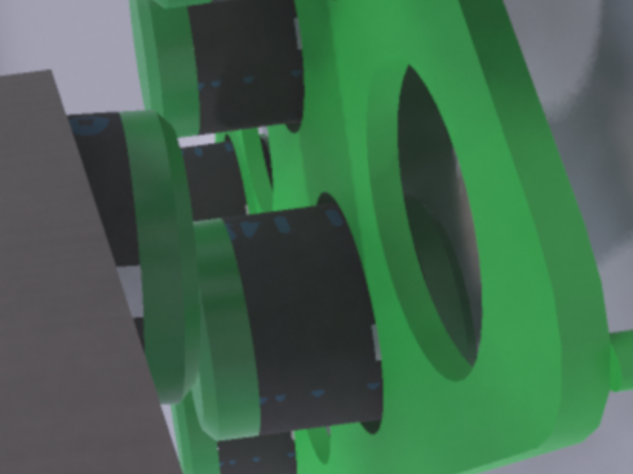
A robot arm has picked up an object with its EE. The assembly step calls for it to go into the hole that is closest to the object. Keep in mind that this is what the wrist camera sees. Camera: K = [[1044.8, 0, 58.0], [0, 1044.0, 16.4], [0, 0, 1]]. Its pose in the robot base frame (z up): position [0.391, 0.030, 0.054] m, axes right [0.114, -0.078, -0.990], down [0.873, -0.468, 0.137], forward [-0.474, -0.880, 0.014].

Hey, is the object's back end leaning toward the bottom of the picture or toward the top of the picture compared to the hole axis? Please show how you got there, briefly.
Leading end at (179, 250)
10 mm back along its center line: (98, 256)
If it were straight, that would be at (99, 261)
The difference has a component of 5.3 px toward the top of the picture
At about 8.3 px/mm, that's 5.3 / 8.3 = 0.6 mm
Its back end leans asin(0.6 / 10) = 3° that way, so its leading end points toward the bottom of the picture
Answer: up
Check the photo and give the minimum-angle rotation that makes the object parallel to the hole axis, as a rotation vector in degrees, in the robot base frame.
[4, 3, 0]
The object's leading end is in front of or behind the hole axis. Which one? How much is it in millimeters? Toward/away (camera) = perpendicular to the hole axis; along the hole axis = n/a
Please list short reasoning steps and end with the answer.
Leading end at (179, 250), hole at (416, 213)
Gap along the axis ≈ 29.6 mm
Pushed straight in, it lands at (417, 218)
Its miss has a component of 0.2 px toward the viewer
Scale that way ≈ 2.36 px/mm
Offset = 0.2 / 2.36 = 0.1 mm
Answer: 0.1 mm in front
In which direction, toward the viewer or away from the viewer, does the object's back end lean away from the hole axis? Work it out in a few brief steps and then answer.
If it were straight, the object would be seen about 86° from end-on
It's seen about 83° from end-on
Its back end leans 86 - 83 = 3° toward the viewer, so its leading end points away from the viewer
Answer: toward
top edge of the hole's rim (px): (384, 58)
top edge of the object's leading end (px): (167, 125)
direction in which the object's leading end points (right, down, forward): [1.00, -0.06, 0.02]
